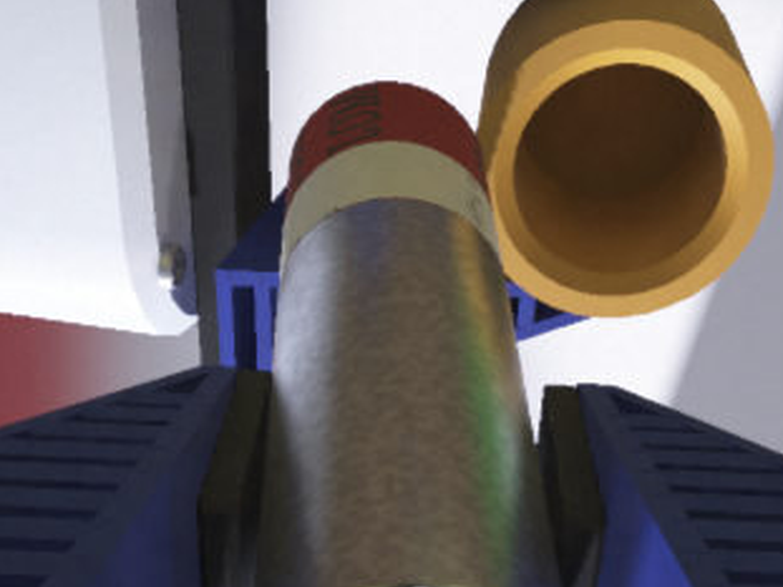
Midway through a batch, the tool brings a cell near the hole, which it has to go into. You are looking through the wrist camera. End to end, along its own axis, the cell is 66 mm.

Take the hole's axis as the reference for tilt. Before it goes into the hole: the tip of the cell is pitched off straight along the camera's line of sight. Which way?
Toward the lens
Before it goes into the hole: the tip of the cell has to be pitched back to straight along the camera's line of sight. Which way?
Away from the lens
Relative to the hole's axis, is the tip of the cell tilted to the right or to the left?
left
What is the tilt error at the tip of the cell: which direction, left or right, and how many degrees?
Left, 8°
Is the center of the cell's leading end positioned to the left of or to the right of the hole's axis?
left
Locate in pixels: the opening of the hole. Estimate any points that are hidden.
(619, 180)
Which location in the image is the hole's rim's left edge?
(512, 171)
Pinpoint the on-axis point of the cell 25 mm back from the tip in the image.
(393, 319)
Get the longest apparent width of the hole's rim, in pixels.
222
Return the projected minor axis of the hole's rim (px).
206
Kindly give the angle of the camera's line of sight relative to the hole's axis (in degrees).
20
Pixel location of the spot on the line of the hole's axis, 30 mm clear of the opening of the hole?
(634, 325)
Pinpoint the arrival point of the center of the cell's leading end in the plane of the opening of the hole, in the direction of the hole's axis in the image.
(388, 171)
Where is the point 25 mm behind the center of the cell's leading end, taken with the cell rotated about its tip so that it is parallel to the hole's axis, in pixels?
(350, 292)
